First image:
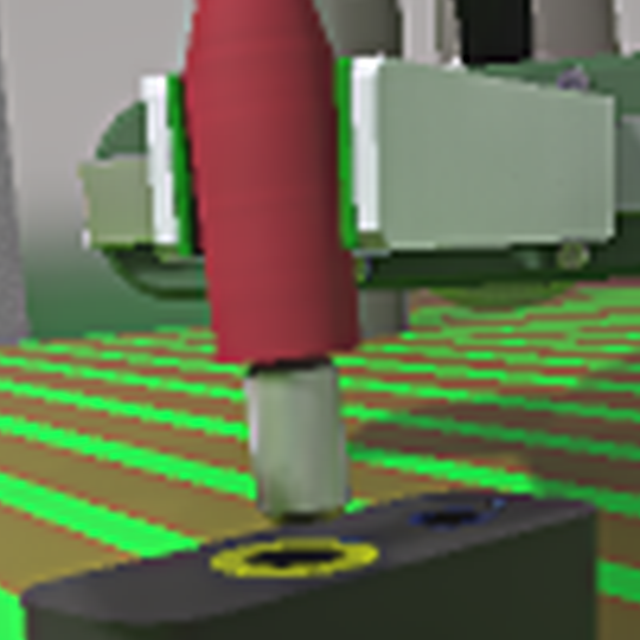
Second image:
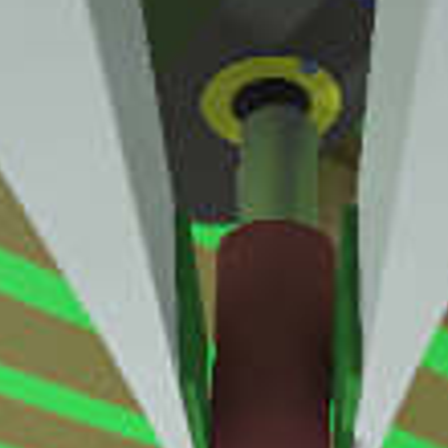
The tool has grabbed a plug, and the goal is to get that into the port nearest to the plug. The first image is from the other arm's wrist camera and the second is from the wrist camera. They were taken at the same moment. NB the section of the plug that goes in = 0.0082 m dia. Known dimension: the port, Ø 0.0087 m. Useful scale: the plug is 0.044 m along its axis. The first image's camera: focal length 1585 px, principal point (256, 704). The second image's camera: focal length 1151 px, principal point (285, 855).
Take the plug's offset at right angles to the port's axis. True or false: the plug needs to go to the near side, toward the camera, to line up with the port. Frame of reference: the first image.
True
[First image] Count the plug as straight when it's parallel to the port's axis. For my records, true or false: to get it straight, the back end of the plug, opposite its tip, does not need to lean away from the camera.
True
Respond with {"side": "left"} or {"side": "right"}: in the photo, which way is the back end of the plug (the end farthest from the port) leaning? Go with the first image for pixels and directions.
{"side": "left"}
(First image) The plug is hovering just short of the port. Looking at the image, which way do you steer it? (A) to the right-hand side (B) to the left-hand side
B
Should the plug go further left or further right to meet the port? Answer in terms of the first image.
left
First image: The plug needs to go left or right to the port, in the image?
Left
